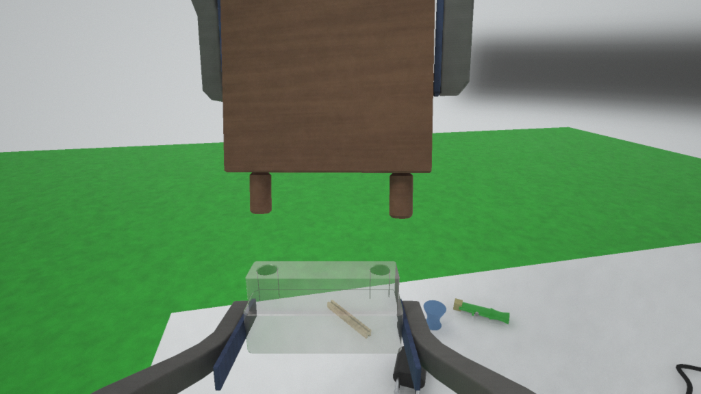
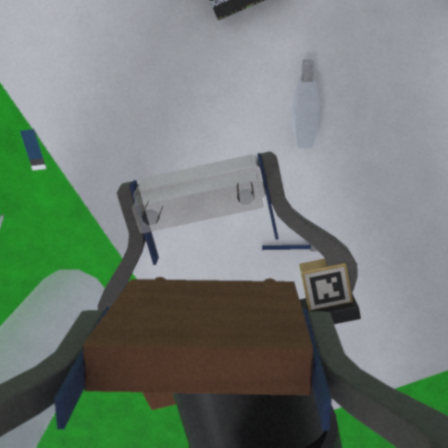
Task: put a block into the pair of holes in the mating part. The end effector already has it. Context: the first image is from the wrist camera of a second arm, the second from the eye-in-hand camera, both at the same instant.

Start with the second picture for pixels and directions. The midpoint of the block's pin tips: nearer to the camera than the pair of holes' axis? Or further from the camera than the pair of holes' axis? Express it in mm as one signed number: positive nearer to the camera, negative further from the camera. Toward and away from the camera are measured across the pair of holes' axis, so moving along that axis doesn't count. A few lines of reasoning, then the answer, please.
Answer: The second picture: leading end at (215, 284), pair of holes at (197, 207)
The first picture: leading end at (327, 215), pair of holes at (323, 269)
Let g be the gap along the axis, d the offset away from the second picture's camera, and s the offset to the right in the second picture
s ≈ 7.4 mm
In the second picture it looks 21.9 mm out along the axis: 0.41 g + 0.91 d - 0.05 s = 21.9
In the first picture it looks 11.8 mm out along the axis: 0.87 g - 0.45 d - 0.19 s = 11.8
Solving: g = 22.6 mm, d = 14.3 mm
Final answer: -14.3
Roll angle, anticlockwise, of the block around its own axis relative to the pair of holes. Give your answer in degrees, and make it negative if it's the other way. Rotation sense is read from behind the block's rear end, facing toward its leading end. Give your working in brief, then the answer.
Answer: Across its leading end, its midline runs from (152, 283) to (277, 285)
Matched to the pair of holes, that would run from (154, 297) to (276, 272)
So it's rolled about 13° clockwise
Final answer: -13
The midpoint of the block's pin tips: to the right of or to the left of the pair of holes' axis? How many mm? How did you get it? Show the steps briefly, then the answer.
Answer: Leading end at (215, 284), pair of holes at (197, 207)
Gap along the axis ≈ 22.5 mm
Pushed straight in, it lands at (216, 247)
Its miss has a component of 22.0 px to the right
Scale that way ≈ 2.99 px/mm
Offset = 22.0 / 2.99 = 7.4 mm
Final answer: 7.4 mm right
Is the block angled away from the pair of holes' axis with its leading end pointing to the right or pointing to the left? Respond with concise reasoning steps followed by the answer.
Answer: Leading end at (215, 284)
30 mm back along its center line: (205, 330)
If it were straight, that would be at (212, 356)
The difference has a component of 8.9 px to the left
At about 4.28 px/mm, that's 8.9 / 4.28 = 2.1 mm
Its rear end leans asin(2.1 / 30) = 4° that way, so its leading end points to the right
Final answer: Right
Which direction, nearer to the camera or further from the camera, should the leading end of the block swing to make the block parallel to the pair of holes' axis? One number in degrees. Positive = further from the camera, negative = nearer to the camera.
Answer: -13
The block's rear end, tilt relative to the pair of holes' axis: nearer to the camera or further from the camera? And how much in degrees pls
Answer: 13° nearer
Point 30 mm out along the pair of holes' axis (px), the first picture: (321, 167)
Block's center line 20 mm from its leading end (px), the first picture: (327, 124)
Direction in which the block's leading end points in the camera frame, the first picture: [0.00, 1.00, 0.07]
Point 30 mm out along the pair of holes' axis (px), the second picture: (191, 253)
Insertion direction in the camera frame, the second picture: [-0.03, -0.36, 0.93]
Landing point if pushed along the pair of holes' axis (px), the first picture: (329, 302)
